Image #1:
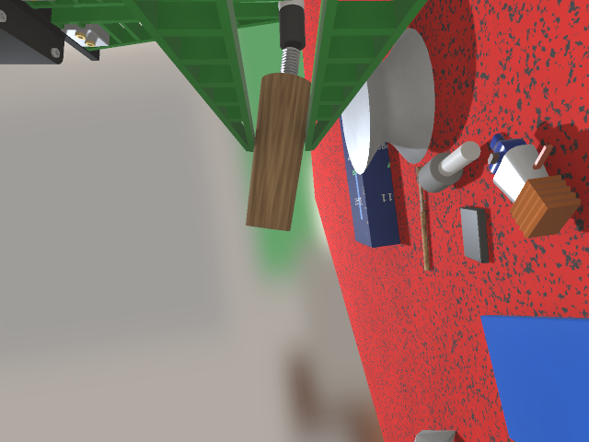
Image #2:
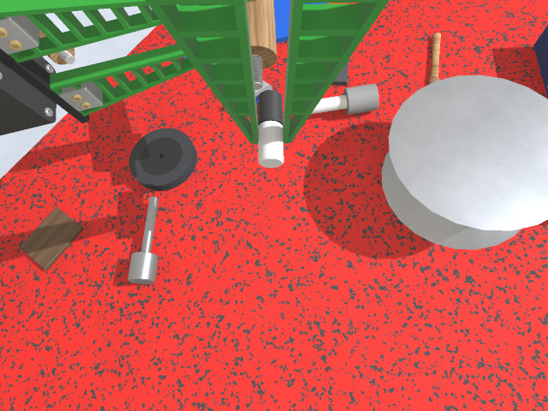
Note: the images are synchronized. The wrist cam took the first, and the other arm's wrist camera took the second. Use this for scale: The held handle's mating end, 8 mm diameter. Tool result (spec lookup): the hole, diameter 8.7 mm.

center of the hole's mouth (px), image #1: [292, 45]
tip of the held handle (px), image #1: [291, 51]
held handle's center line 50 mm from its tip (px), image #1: [276, 164]
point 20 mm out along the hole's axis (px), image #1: [294, 88]
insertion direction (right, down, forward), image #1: [-0.04, -1.00, 0.05]
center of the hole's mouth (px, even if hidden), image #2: [270, 97]
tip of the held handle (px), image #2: [255, 86]
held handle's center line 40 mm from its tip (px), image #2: [253, 12]
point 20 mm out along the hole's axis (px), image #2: [269, 63]
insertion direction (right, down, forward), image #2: [0.02, 0.95, -0.30]
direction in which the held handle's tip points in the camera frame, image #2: [0.03, 0.99, -0.14]
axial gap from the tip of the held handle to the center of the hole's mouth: 6 mm
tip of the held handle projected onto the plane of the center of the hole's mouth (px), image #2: [255, 97]
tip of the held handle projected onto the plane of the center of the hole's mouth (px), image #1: [291, 37]
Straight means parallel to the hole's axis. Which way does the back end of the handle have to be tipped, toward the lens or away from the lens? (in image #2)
Away from the lens
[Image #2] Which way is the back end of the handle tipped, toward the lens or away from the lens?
Toward the lens
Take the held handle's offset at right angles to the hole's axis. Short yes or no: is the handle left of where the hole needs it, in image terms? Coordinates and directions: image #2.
Yes
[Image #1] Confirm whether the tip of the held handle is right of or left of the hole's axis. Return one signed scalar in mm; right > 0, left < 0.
-1
